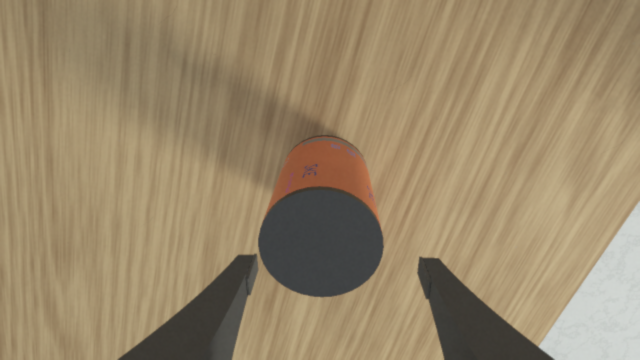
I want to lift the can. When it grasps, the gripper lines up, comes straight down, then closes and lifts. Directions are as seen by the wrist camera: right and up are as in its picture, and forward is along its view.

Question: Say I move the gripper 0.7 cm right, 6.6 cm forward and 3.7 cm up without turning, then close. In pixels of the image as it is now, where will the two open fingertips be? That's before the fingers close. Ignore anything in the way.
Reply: [287, 176] and [400, 177]

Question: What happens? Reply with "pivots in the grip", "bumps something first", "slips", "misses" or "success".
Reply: slips
